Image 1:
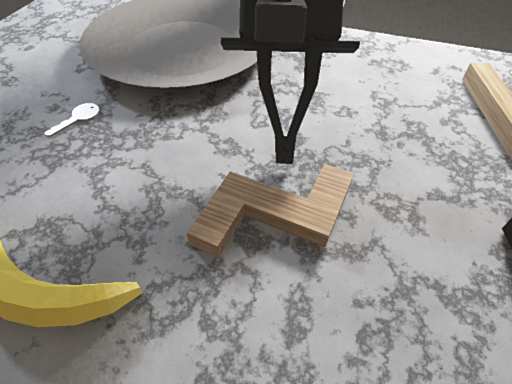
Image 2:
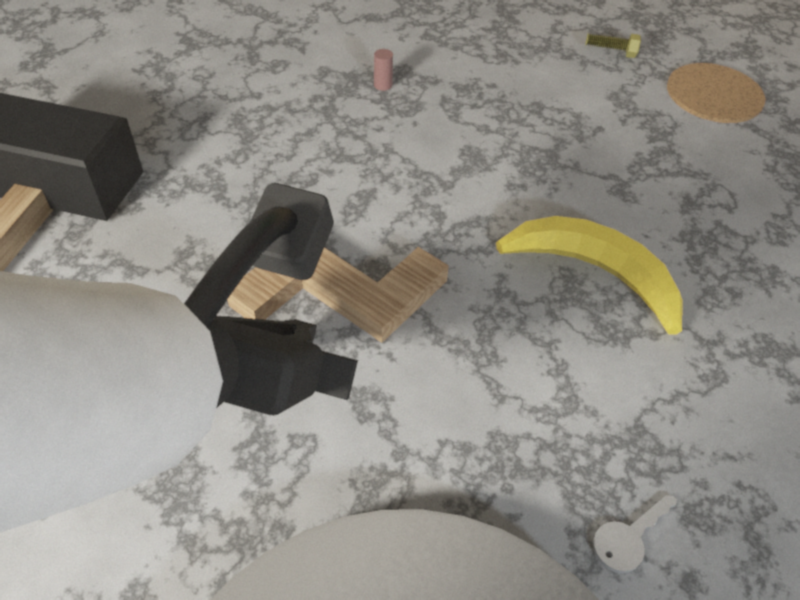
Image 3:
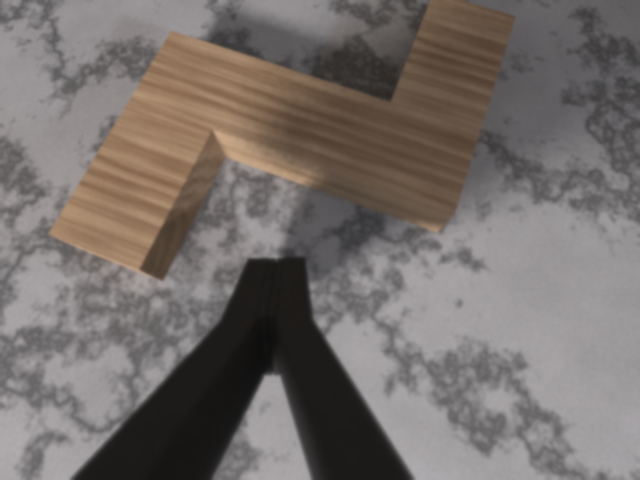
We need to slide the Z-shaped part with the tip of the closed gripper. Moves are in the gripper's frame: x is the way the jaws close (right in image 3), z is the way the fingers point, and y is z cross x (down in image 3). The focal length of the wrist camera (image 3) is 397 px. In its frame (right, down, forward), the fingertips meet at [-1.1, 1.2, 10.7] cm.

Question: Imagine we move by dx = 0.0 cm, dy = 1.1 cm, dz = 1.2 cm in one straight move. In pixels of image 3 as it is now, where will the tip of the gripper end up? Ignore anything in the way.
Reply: [283, 293]

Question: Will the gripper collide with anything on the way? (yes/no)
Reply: yes
